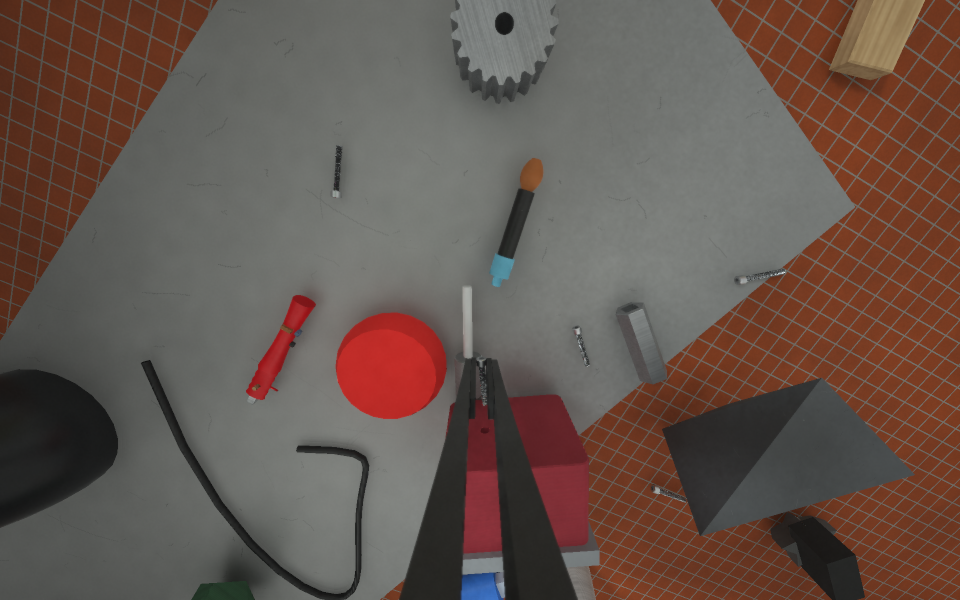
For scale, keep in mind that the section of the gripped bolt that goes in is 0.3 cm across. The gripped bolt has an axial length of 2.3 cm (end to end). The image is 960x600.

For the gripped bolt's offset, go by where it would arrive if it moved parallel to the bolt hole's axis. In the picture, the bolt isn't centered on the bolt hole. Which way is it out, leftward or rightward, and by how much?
Rightward, 1.3 mm
